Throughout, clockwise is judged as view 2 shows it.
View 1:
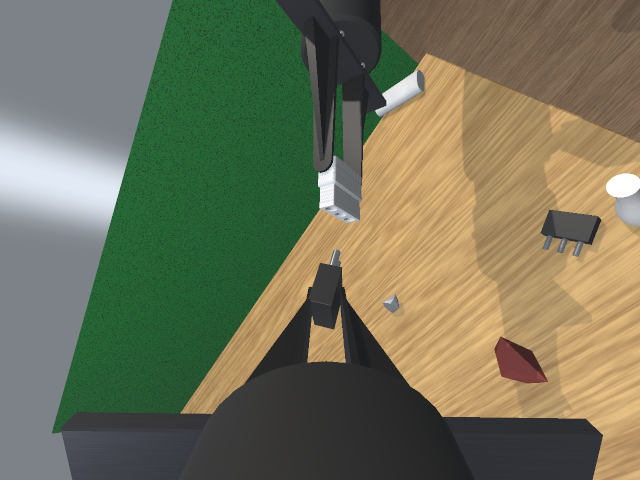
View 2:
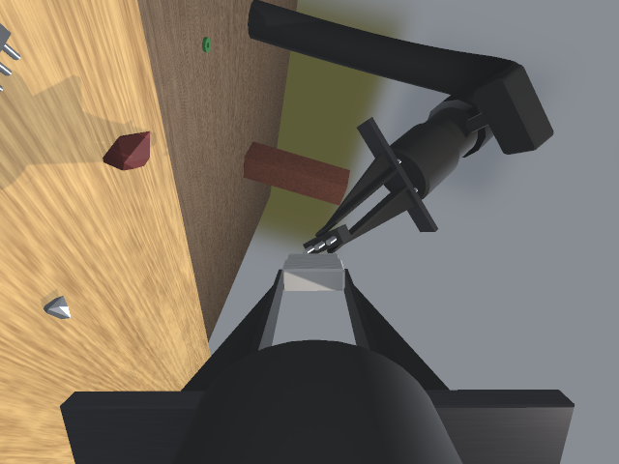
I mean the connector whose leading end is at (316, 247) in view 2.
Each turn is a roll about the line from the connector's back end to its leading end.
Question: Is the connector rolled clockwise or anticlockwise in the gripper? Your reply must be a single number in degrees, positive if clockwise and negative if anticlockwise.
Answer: 4
